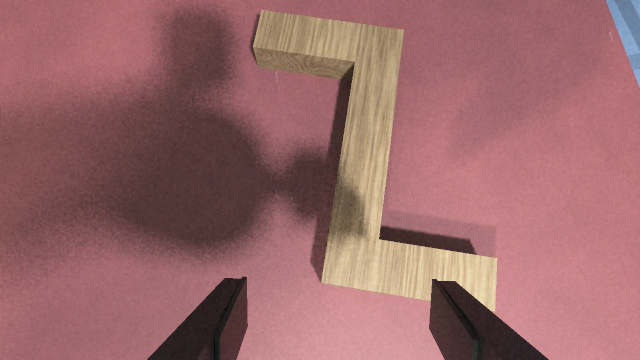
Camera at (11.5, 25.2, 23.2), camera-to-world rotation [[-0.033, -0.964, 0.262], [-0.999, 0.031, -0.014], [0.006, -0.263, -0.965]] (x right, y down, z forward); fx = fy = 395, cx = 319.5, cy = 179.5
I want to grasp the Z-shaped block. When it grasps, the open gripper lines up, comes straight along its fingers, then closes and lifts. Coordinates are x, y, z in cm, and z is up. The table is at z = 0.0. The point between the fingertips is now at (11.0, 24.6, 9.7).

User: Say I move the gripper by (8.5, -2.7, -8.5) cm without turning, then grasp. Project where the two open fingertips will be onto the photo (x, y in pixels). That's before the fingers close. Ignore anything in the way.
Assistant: (319, 145) and (420, 146)

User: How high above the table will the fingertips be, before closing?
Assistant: 1.2 cm

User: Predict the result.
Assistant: It's held firmly, and lifts cleanly.
